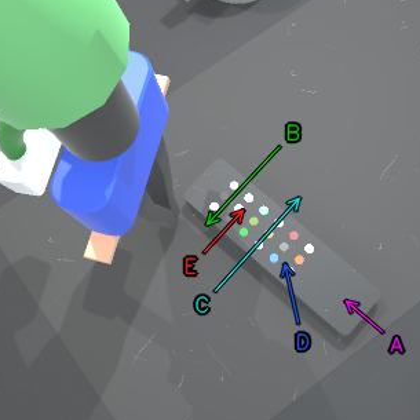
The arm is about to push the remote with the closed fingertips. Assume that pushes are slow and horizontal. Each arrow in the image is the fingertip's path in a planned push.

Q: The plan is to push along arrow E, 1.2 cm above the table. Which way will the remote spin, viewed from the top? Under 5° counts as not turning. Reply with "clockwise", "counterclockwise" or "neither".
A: clockwise
